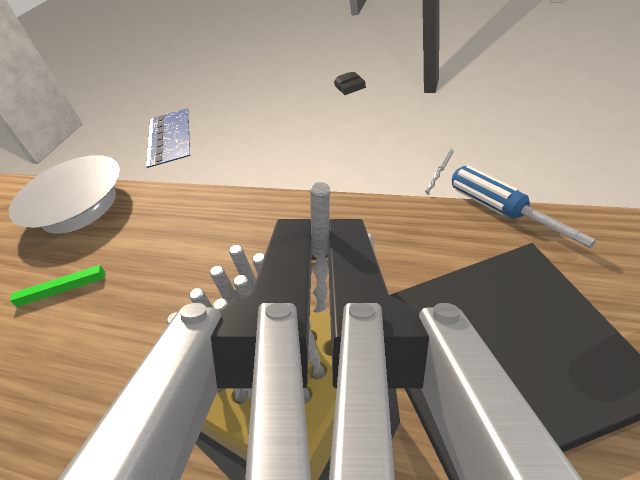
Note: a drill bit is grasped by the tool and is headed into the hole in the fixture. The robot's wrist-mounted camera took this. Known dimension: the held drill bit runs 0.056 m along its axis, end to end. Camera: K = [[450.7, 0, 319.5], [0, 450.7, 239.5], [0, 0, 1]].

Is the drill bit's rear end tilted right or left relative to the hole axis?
Right
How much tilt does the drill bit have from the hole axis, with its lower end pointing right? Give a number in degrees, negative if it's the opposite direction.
-8.5
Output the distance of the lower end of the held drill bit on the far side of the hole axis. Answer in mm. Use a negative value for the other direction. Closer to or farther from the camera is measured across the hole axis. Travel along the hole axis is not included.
0
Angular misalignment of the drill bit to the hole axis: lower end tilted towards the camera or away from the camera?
Away
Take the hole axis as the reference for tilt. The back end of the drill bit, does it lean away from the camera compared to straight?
No
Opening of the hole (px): (331, 347)
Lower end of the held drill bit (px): (320, 309)
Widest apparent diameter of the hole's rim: 17 px
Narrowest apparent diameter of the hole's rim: 15 px
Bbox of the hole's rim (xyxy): [323, 340, 339, 355]
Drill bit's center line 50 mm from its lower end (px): (320, 204)
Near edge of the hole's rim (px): (333, 354)
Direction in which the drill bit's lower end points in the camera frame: [0.00, 0.64, 0.77]
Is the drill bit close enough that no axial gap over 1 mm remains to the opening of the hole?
No
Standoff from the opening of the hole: 24 mm
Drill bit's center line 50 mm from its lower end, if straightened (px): (285, 194)
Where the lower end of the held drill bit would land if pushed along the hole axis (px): (331, 347)
